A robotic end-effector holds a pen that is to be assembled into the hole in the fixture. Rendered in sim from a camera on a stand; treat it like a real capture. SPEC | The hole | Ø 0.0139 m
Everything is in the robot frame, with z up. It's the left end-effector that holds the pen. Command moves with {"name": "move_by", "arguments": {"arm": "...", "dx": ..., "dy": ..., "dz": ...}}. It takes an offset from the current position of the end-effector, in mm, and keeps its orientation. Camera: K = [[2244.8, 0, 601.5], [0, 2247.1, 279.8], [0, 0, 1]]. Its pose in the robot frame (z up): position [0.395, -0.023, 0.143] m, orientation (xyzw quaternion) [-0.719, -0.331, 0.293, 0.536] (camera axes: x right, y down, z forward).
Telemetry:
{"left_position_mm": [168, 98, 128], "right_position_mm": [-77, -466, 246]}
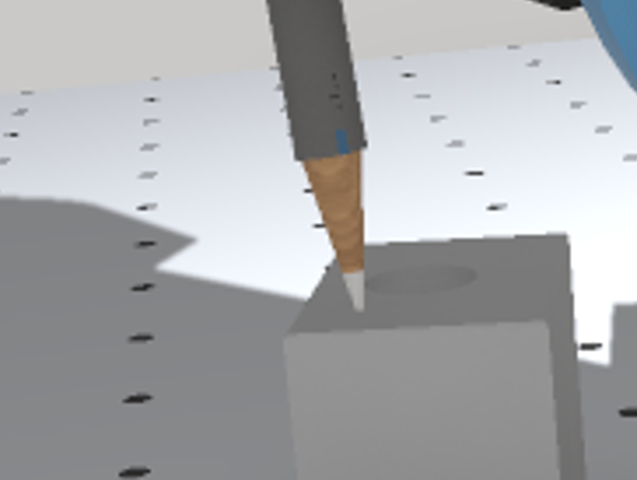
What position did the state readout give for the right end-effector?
[-77, -466, 246]
